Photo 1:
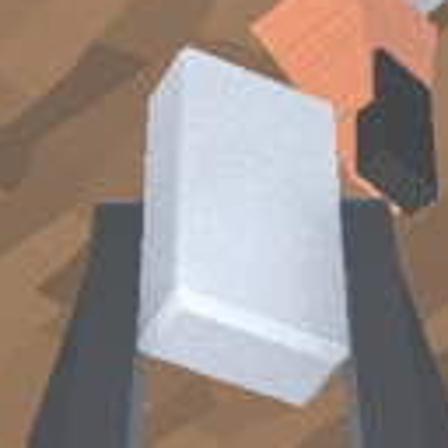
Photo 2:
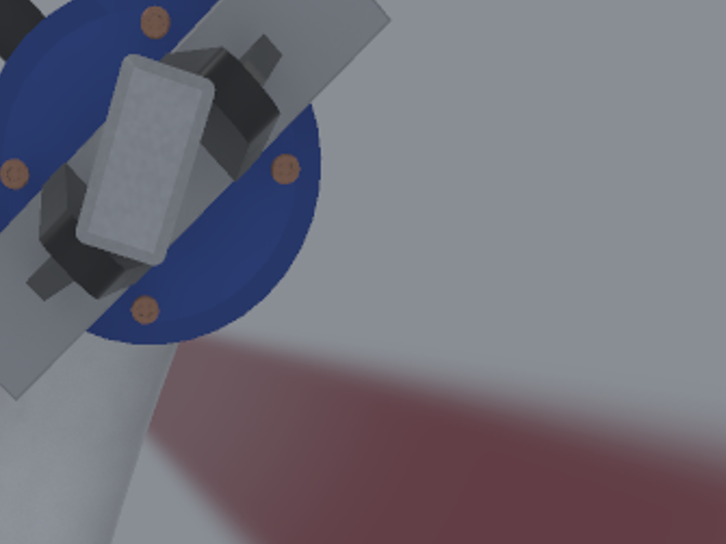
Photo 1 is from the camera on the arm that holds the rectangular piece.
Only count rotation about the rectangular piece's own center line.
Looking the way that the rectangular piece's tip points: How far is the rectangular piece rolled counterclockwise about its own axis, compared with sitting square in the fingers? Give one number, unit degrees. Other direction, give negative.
-28

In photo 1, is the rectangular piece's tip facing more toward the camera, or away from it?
Away

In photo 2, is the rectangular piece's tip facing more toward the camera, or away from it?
Toward

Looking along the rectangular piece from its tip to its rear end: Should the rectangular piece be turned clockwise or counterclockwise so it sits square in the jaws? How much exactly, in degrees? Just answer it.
Clockwise, 28°

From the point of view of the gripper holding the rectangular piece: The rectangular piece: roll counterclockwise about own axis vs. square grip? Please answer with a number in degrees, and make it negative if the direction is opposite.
-28

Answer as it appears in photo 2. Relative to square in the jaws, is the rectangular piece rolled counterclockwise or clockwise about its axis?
Counterclockwise
